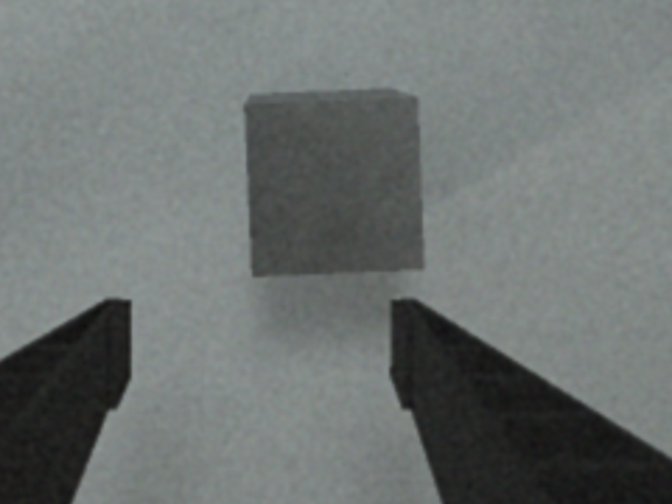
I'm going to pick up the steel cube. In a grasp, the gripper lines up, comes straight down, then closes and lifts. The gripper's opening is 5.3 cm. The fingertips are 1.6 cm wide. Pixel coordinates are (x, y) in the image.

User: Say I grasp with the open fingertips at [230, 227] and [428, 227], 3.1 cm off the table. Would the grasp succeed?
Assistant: Yes.
